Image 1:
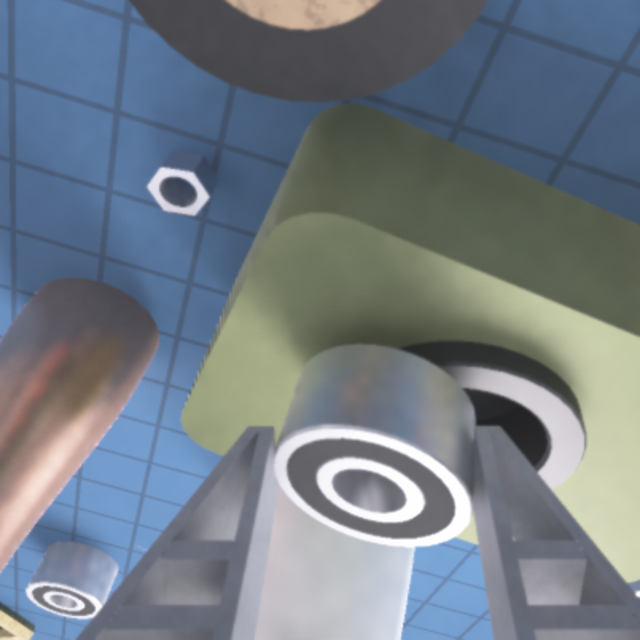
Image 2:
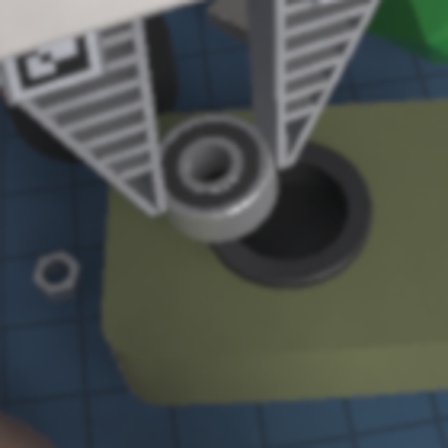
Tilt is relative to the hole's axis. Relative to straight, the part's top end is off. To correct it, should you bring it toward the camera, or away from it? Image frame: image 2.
away

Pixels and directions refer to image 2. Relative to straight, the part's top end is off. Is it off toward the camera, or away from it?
toward

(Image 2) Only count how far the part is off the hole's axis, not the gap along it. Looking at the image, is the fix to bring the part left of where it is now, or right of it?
The fix is to bring it right.

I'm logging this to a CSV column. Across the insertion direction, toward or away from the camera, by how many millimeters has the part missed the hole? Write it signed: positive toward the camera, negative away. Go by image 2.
-4.8

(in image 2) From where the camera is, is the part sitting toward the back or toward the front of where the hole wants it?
back

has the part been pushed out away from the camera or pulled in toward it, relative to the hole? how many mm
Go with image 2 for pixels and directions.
pushed out away from the camera, 4.8 mm

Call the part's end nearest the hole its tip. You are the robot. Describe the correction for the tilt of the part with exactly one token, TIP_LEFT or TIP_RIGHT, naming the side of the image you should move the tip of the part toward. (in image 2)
TIP_LEFT
